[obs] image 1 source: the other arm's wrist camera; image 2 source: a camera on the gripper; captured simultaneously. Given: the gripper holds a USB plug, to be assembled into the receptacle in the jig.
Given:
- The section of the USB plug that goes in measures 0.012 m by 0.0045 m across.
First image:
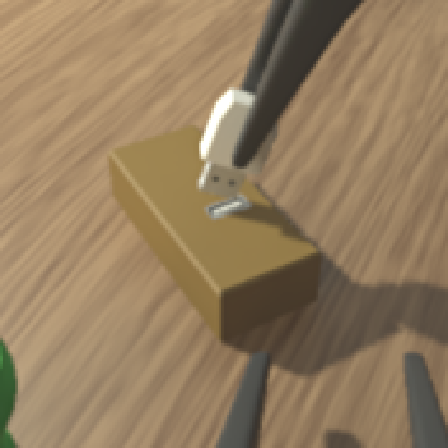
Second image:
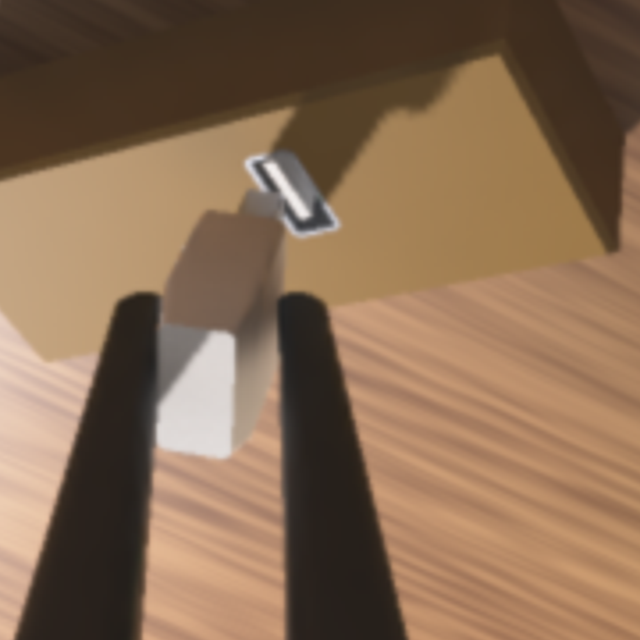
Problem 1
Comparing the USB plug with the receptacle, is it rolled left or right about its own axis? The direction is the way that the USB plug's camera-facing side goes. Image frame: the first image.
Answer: left

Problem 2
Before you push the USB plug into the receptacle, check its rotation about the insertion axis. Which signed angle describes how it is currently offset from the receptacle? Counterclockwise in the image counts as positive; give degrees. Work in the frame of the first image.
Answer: -26.5°

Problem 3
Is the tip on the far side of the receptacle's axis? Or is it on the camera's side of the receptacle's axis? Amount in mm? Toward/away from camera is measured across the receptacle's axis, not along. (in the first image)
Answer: far side, 3 mm

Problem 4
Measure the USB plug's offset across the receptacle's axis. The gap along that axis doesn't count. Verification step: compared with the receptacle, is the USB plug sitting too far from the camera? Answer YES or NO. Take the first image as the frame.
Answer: YES

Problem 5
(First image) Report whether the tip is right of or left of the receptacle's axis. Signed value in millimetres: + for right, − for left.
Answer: -3

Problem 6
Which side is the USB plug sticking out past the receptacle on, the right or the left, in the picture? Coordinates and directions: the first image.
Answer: left

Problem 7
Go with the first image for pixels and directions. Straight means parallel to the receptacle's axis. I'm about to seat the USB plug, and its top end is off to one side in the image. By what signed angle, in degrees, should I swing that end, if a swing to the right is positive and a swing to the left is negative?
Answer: -19.3°

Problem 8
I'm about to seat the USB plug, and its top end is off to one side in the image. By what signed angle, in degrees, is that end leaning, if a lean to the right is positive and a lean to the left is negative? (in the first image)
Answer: 19.3°
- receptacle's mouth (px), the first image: [228, 207]
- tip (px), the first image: [217, 191]
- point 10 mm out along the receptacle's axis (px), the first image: [228, 180]
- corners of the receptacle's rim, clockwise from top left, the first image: [206, 208], [241, 196], [249, 205], [214, 218]
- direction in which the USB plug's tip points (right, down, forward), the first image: [-0.42, 0.72, 0.55]
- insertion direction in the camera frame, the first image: [-0.11, 0.73, 0.68]
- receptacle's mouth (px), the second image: [293, 194]
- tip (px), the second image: [263, 235]
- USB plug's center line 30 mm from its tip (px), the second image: [202, 374]
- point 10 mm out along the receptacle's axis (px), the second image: [278, 258]
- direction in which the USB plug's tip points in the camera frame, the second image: [0.21, -0.41, 0.89]
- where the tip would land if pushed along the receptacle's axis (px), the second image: [270, 209]
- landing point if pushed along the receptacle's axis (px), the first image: [217, 201]
